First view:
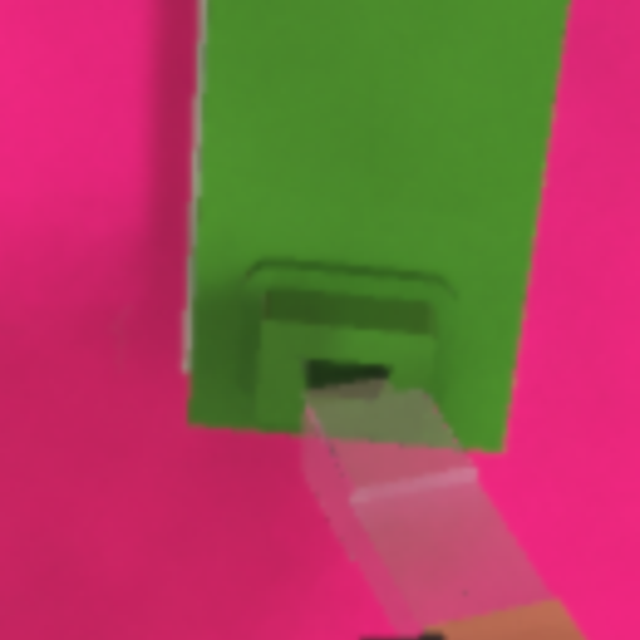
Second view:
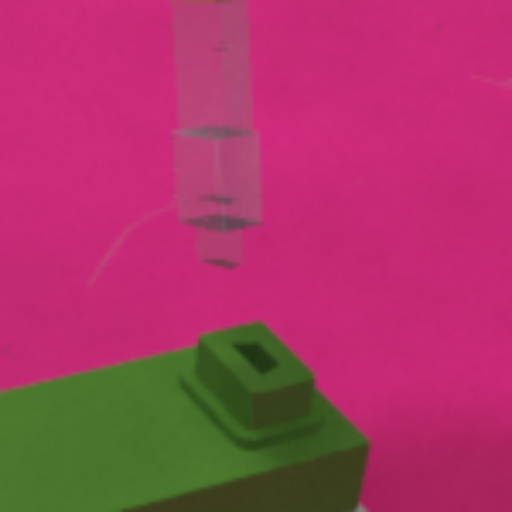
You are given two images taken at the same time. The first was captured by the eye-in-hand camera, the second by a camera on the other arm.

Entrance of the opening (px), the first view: (344, 379)
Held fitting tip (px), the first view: (343, 398)
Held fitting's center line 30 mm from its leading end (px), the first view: (476, 618)
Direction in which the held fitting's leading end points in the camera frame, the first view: [-0.39, -0.60, 0.70]
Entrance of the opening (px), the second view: (257, 356)
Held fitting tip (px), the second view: (222, 263)
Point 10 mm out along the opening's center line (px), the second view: (266, 294)
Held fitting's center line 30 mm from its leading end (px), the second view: (210, 22)
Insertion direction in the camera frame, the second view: [-0.11, 0.70, 0.70]
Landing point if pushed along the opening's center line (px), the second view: (209, 369)
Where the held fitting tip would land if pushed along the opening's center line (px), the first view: (347, 300)
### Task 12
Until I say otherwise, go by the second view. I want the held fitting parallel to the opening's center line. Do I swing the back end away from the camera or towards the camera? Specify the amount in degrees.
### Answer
Towards, 18°
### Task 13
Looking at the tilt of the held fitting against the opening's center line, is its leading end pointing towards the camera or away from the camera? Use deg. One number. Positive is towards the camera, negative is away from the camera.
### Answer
18
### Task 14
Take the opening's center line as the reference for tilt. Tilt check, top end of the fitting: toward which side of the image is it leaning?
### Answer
Left
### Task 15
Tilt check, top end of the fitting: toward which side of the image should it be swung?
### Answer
Right
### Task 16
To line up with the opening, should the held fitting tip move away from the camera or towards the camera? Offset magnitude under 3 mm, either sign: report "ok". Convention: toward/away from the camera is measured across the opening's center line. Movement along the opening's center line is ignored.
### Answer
Away
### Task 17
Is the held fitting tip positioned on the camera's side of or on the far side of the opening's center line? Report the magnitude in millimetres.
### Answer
Camera's side, 5.0 mm
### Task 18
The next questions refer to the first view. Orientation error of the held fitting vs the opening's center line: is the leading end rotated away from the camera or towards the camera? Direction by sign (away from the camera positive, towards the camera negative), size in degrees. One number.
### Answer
-2
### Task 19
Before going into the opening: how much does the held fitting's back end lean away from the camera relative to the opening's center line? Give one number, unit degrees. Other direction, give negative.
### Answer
2
